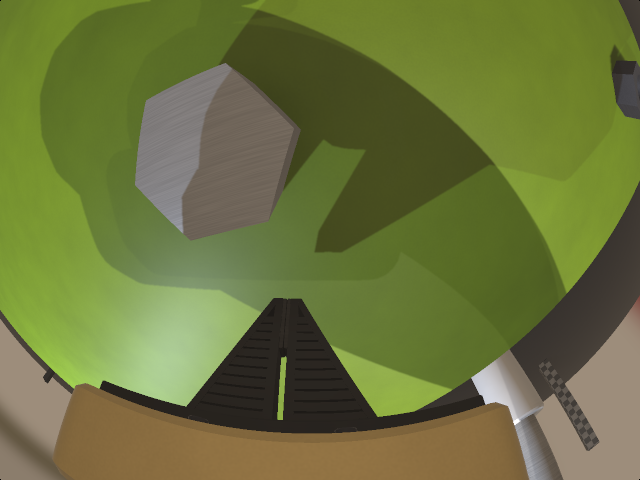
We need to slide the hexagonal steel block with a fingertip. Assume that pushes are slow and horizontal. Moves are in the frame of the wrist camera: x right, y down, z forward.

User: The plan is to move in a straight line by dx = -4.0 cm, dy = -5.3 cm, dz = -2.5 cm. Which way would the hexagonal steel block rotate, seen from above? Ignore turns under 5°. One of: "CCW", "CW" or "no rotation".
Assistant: CW

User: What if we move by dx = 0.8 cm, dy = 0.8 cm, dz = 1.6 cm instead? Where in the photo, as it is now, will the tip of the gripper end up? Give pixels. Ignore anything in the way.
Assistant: [311, 312]
